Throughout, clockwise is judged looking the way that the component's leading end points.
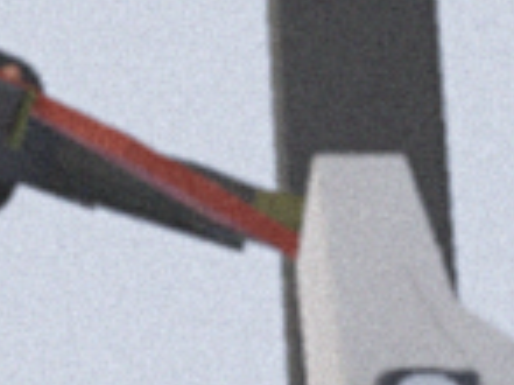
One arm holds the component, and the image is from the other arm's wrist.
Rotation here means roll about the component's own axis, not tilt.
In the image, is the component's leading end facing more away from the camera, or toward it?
Toward
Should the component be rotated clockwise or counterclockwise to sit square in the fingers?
Clockwise
